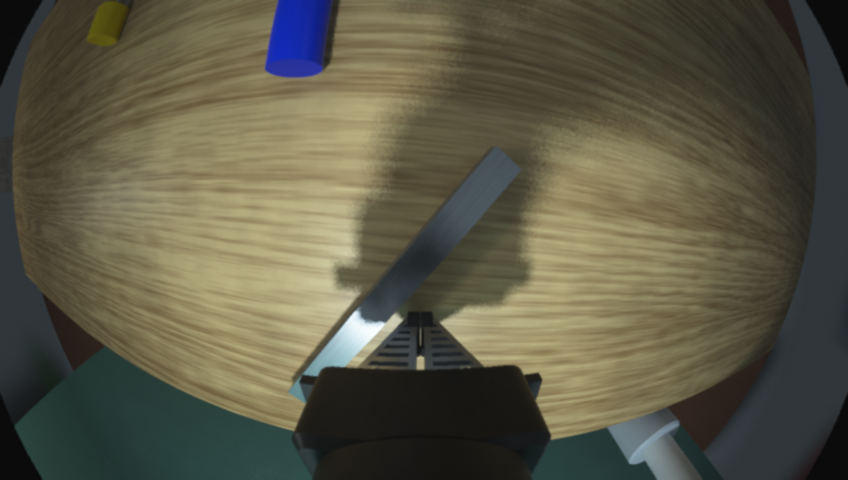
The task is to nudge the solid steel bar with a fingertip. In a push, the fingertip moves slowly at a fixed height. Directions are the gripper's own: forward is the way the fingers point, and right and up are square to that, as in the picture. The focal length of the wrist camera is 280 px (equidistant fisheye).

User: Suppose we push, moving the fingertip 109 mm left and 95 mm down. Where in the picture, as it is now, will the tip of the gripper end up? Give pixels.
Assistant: (291, 411)

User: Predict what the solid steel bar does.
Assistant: It slides along with almost no turn.

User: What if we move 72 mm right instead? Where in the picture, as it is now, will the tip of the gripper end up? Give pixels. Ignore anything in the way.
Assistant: (534, 317)
